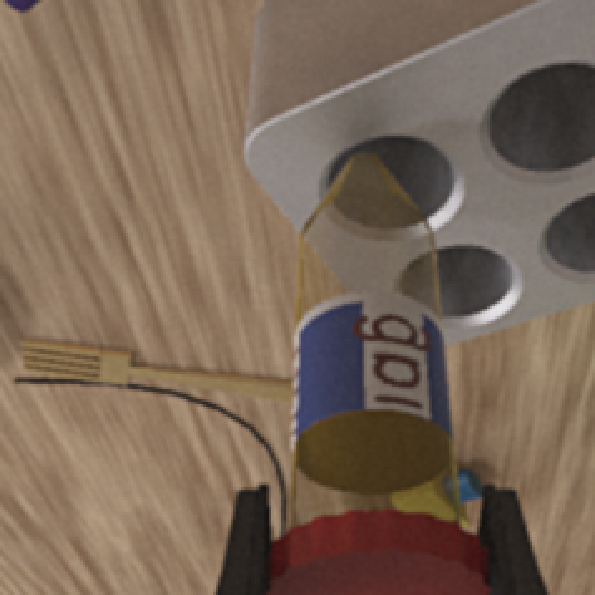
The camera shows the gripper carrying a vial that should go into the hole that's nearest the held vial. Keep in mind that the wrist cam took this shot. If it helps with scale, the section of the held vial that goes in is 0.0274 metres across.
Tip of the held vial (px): x=364, y=164
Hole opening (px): x=391, y=191
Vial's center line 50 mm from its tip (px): x=369, y=344
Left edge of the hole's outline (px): x=327, y=194
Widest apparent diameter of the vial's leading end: 31 px
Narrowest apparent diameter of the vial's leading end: 24 px
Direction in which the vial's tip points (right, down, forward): [0.00, -0.78, 0.63]
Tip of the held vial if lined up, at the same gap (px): x=391, y=192

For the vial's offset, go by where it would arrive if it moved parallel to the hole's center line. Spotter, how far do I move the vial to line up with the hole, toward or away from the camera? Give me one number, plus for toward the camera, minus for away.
-9 mm

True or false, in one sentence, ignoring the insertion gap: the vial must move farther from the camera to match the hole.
True, it must move farther from the camera.

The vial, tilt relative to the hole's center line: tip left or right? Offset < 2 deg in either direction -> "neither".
neither

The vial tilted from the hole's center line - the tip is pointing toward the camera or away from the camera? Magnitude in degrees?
Away, 1 deg

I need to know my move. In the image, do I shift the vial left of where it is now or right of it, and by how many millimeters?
Right of it, 6 mm

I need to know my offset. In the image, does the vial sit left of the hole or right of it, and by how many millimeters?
Left of it, 6 mm
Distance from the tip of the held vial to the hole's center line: 11 mm
